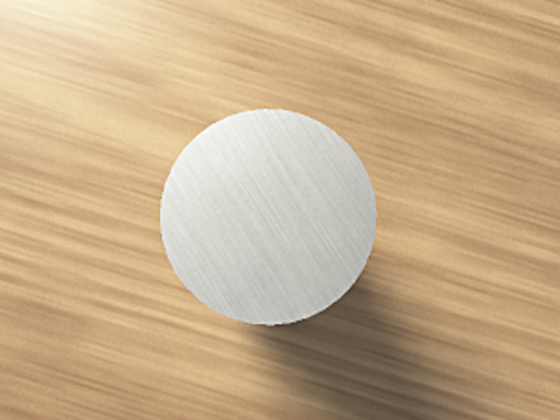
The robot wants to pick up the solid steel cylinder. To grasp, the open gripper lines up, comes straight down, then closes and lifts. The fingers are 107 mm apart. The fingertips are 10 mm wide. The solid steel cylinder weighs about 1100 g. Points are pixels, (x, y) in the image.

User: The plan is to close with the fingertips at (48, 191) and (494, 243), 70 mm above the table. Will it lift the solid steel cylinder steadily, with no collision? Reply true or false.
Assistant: true
